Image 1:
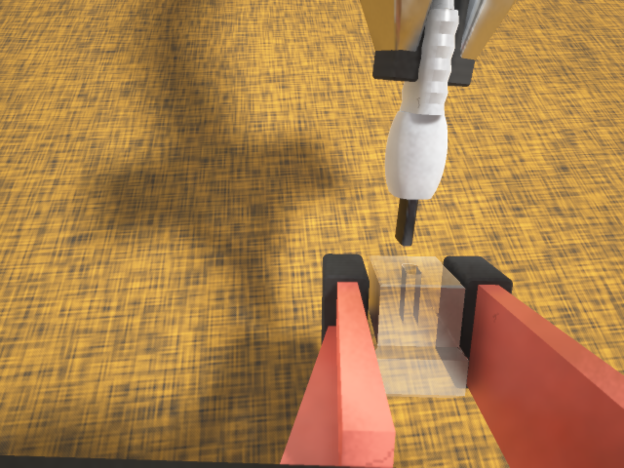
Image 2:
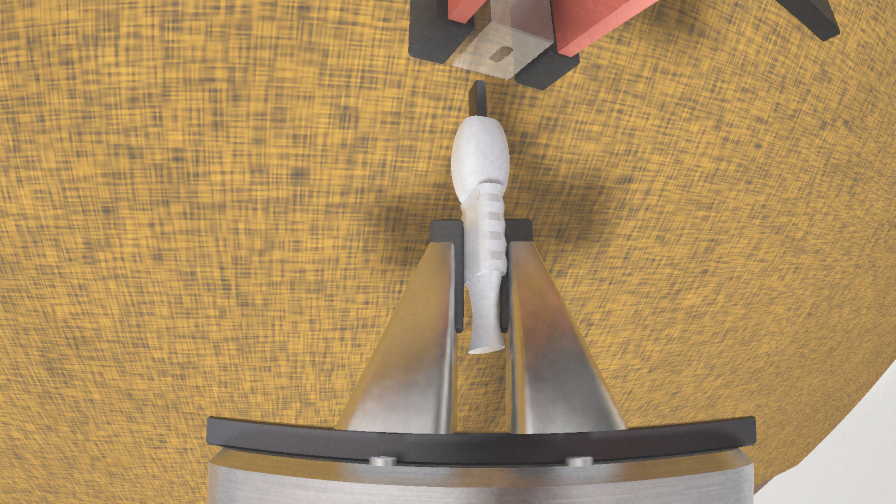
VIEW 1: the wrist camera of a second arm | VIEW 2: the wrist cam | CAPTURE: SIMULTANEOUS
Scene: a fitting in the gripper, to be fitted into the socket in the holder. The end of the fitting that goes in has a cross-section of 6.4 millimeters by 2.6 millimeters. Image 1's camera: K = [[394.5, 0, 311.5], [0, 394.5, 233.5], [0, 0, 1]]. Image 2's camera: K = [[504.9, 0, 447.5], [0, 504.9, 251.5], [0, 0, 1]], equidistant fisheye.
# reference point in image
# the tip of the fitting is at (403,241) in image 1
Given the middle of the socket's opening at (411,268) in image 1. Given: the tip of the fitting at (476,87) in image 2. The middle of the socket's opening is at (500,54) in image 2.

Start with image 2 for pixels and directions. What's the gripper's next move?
Tilt the fitting's tail end 7° farther from the camera, pivoting on its tip. Twist it 8° clockwise, as seen from its tail end. Shift the fitting 5.9 mm right and 9.8 mm closer to the camera. Then slide it straight in.

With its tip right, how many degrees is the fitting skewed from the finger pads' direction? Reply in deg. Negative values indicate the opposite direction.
-1

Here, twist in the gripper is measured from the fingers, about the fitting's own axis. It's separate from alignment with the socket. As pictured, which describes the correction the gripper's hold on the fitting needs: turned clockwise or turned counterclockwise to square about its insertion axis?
It needs to be turned counterclockwise.

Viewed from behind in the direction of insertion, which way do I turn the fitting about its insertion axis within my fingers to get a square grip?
Anticlockwise
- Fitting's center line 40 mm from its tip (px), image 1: (428,56)
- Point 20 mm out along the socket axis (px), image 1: (418,172)
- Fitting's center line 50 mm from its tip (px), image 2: (484,292)
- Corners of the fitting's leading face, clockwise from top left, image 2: (476,78), (486,80), (477,95), (467,93)
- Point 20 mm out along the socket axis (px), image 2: (504,134)
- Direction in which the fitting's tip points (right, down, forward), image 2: [-0.01, -0.95, 0.31]
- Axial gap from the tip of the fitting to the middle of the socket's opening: 3.0 mm
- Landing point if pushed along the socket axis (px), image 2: (476,76)
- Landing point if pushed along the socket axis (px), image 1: (402,253)
